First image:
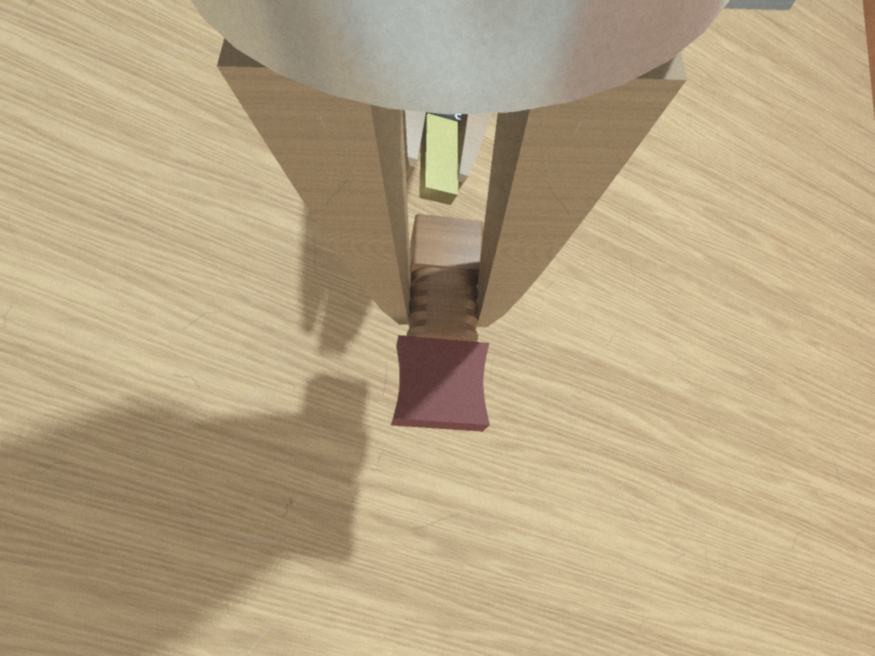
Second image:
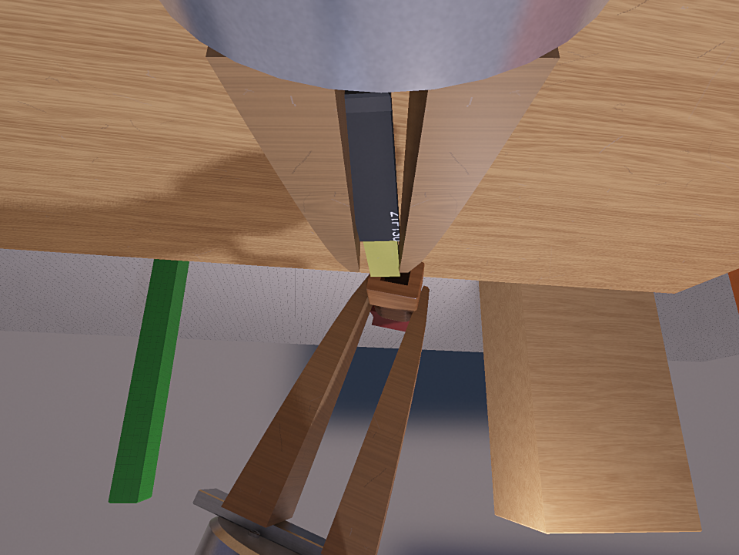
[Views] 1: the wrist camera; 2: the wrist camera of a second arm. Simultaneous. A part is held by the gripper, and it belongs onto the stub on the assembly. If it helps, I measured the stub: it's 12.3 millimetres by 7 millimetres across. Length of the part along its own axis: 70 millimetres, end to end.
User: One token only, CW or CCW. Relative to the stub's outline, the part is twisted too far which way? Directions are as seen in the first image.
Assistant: CCW
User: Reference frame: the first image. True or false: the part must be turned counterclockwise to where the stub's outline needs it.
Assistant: False
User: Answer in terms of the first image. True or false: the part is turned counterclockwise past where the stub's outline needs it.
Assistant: True
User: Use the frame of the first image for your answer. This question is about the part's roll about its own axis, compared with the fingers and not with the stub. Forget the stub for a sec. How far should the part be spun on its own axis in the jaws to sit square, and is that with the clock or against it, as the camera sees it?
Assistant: 8.2 degrees against the clock
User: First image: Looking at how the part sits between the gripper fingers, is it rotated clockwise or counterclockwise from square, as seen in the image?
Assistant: Clockwise
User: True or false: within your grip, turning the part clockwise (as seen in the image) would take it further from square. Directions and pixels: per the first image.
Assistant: True
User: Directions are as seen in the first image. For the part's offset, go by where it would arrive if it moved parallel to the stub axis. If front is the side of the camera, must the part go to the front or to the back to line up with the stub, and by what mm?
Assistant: To the front, 3.5 mm.
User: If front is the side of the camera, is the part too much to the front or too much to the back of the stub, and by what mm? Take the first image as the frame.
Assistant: Too much to the back, 3.5 mm.
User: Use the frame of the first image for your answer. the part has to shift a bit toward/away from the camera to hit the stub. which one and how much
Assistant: toward, 3.5 mm
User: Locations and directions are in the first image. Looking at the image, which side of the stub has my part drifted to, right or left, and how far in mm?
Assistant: Right, 2.8 mm
